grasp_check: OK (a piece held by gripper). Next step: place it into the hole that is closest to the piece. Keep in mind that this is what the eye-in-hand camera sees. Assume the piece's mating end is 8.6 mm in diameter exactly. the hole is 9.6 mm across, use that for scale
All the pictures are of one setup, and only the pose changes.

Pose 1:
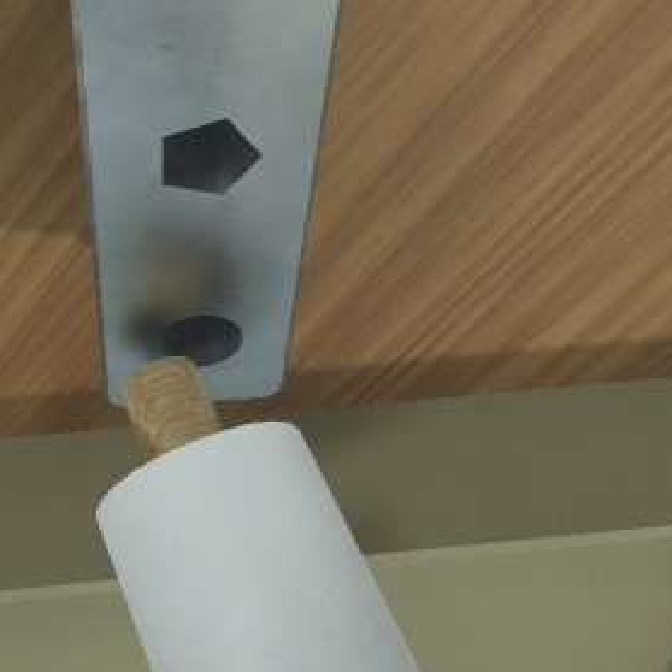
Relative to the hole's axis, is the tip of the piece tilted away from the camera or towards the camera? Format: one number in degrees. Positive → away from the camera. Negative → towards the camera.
-9
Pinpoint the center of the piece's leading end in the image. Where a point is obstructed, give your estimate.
(156, 377)
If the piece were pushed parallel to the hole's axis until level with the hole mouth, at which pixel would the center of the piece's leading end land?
(154, 353)
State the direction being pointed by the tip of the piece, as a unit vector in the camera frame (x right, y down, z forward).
[-0.37, -0.77, 0.52]
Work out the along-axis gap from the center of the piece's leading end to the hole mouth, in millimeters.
3 mm

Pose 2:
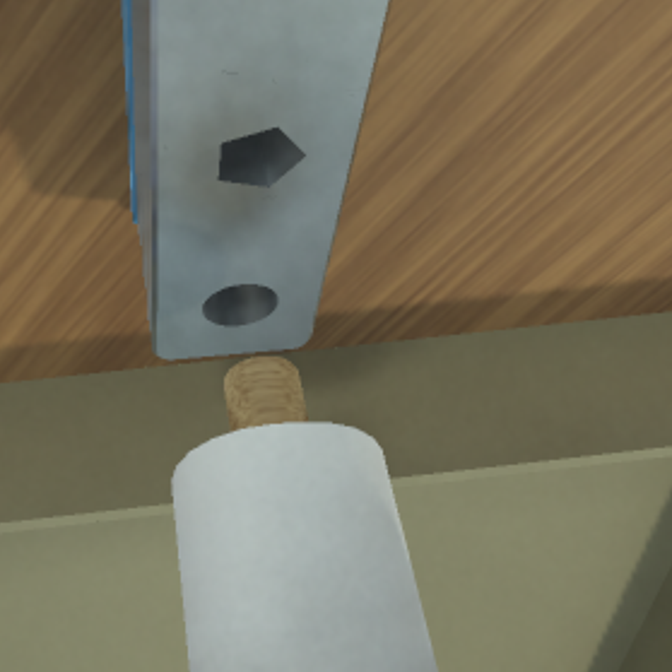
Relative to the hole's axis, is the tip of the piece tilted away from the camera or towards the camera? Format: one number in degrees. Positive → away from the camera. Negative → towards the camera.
+5
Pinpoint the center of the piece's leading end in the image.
(260, 376)
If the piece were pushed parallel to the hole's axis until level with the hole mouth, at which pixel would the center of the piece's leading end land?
(244, 286)
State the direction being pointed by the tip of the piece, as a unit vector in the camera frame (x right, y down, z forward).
[-0.08, -0.75, 0.65]
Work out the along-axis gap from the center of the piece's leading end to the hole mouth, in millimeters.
12 mm

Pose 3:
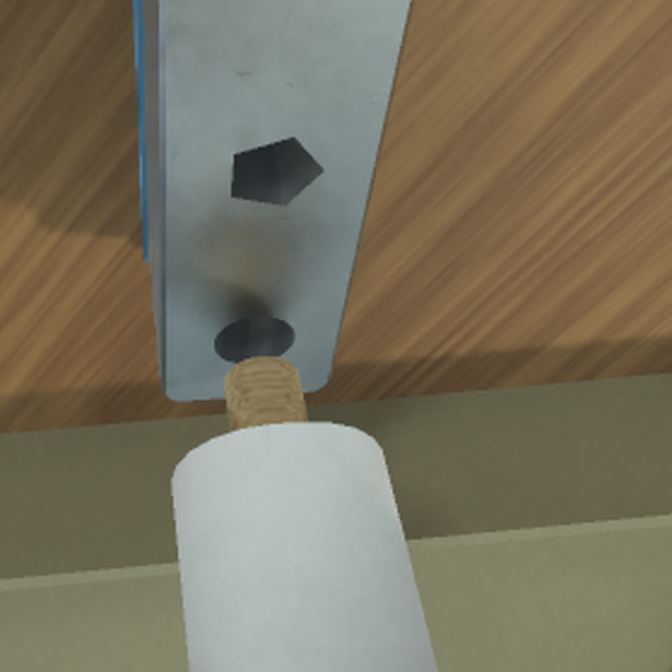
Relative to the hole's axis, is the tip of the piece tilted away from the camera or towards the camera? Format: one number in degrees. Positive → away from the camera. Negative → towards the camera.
0
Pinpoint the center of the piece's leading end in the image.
(260, 376)
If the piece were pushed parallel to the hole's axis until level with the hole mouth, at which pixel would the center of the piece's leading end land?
(254, 341)
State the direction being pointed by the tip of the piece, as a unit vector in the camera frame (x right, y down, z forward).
[-0.08, -0.75, 0.65]
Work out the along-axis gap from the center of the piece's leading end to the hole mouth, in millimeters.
5 mm

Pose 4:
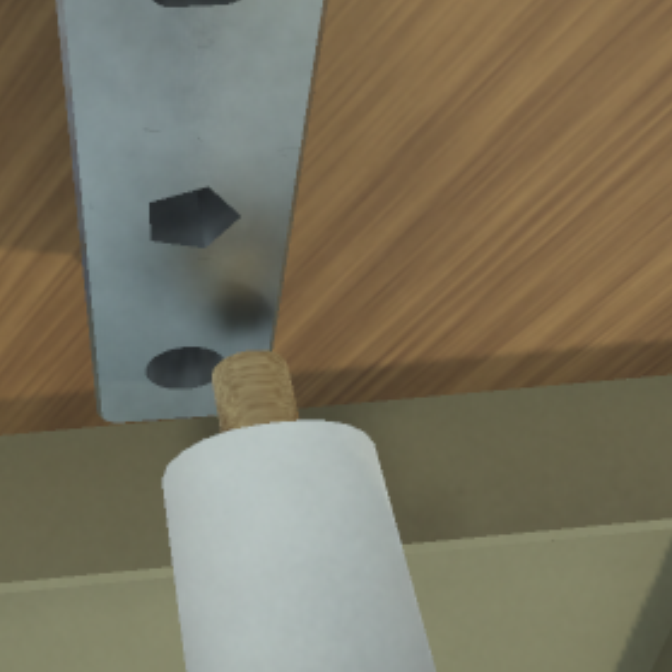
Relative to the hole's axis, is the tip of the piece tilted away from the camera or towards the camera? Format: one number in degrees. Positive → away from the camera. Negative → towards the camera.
0
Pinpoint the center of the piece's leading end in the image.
(248, 369)
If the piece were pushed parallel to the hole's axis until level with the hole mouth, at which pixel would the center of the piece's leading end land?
(244, 338)
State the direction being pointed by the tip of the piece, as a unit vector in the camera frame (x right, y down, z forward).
[-0.12, -0.78, 0.62]
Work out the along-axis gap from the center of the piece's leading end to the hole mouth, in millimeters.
4 mm

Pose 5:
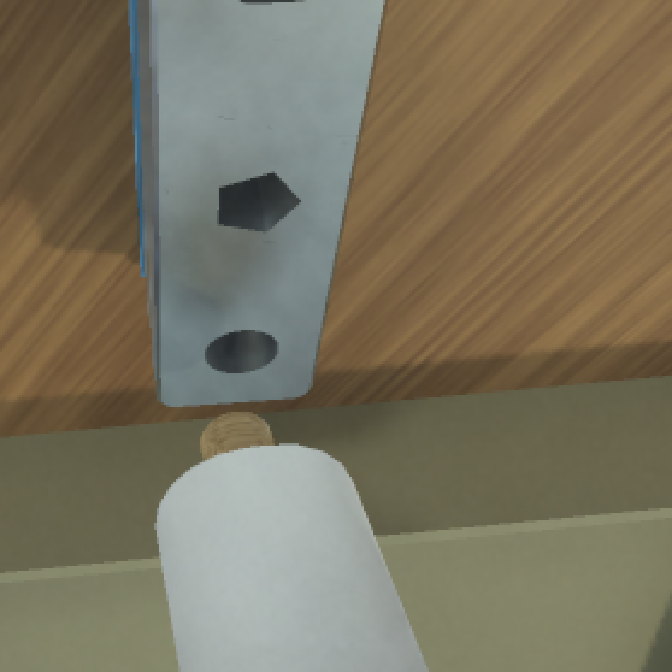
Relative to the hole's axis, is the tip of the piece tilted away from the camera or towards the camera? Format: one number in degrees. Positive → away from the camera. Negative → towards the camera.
+16
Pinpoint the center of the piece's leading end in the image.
(234, 437)
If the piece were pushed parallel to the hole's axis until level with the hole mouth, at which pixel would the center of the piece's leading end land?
(223, 357)
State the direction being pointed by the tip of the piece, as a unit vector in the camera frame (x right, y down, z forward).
[-0.14, -0.54, 0.83]
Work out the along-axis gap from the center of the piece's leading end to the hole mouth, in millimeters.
12 mm
